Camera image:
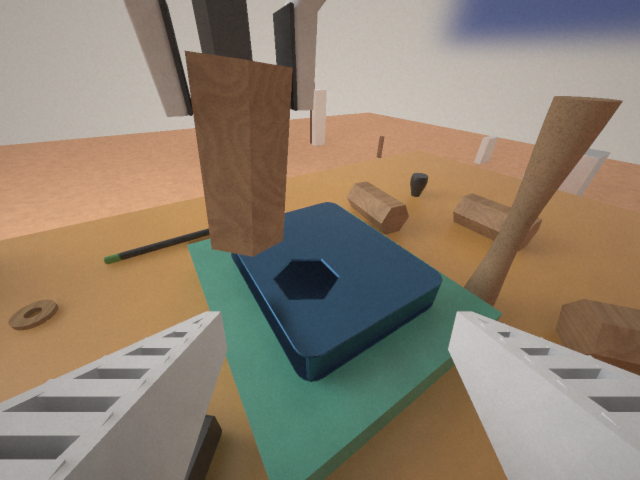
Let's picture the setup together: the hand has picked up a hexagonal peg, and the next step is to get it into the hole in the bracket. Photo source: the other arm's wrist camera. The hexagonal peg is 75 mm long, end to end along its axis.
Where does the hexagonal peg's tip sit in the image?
[246, 234]
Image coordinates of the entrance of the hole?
[306, 277]
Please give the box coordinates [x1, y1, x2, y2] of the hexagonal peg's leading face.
[209, 216, 281, 255]
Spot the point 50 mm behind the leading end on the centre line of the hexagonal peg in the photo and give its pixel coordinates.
[241, 133]
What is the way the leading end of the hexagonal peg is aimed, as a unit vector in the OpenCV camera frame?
[-0.13, 0.83, 0.54]
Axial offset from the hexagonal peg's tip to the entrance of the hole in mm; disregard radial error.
36.2 mm
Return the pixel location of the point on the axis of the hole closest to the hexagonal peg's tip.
[305, 228]
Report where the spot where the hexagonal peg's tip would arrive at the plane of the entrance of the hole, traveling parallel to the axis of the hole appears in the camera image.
[254, 283]
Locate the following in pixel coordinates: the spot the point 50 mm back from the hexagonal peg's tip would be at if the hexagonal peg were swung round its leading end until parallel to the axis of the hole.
[228, 133]
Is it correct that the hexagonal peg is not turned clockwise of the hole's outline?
No
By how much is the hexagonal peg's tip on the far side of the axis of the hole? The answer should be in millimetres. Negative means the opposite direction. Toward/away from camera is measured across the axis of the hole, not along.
-0.2
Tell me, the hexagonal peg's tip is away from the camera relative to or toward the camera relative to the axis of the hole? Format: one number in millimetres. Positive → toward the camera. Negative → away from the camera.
0.2
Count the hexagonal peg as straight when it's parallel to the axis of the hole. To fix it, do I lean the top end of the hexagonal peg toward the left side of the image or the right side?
Left side
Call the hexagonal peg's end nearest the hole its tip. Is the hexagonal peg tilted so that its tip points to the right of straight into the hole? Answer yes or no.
no
